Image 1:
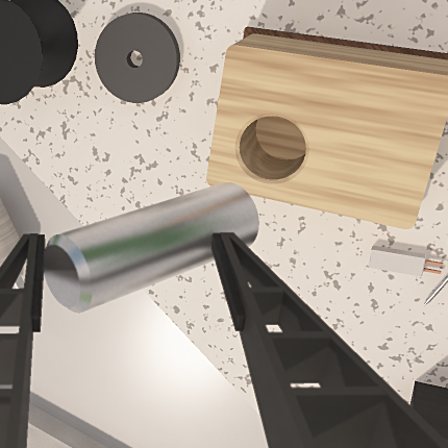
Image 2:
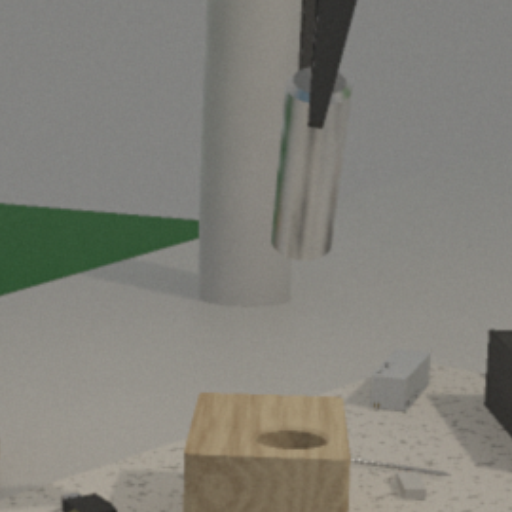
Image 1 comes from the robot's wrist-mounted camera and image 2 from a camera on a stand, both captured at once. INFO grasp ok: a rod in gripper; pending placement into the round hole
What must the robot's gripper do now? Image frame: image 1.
Swing the rod's tail end 28 deg to the right, pivoting on its tip. Move the rod 4 mm to the left and 2 mm toward the top of the picture. Then push it straight in.
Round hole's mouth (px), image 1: (271, 149)
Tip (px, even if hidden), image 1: (236, 214)
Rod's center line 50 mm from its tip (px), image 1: (98, 263)
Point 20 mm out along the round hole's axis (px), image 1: (258, 164)
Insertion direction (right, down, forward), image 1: [0.44, -0.36, 0.82]
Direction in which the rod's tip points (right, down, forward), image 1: [0.81, -0.26, 0.52]
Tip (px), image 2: (301, 246)
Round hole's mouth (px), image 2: (291, 437)
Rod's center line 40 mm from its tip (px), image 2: (312, 142)
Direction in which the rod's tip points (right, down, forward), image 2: [-0.02, 0.75, 0.66]
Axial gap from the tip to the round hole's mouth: 64 mm
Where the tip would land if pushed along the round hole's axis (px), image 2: (295, 434)
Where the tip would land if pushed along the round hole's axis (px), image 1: (280, 154)

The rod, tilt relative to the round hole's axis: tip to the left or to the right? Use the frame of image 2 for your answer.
Left

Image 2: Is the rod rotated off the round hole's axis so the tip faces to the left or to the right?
Left
